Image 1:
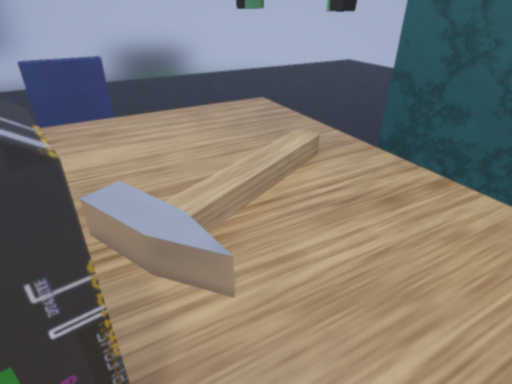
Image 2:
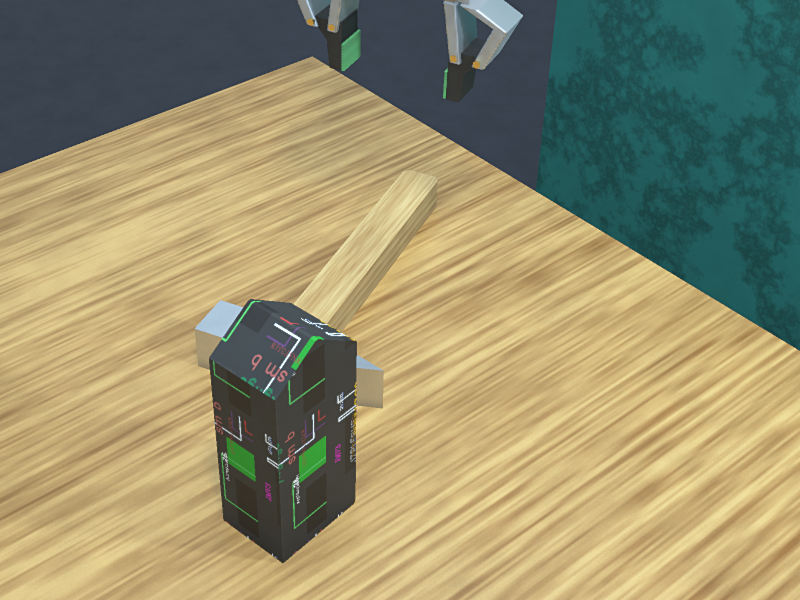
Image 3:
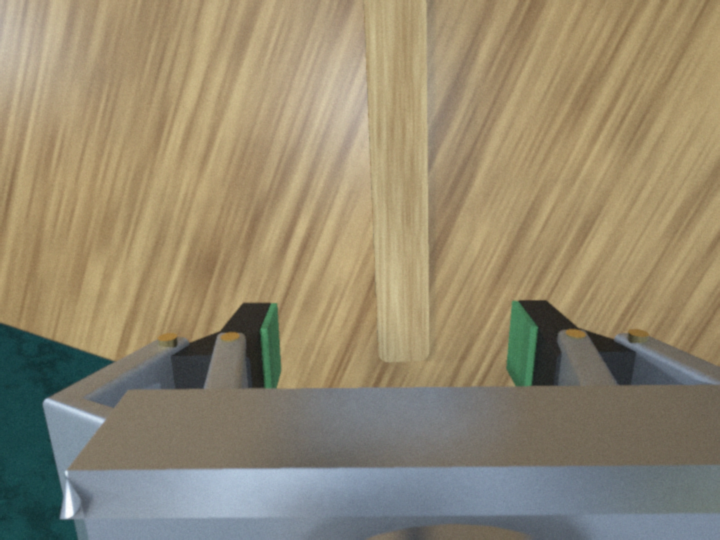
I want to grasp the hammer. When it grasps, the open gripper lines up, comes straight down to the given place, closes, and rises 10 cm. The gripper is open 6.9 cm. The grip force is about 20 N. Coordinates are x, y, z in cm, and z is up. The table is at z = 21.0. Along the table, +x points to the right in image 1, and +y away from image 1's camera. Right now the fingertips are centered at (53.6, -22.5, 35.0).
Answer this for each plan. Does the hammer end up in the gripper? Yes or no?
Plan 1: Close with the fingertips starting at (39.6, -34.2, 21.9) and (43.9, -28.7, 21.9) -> Yes
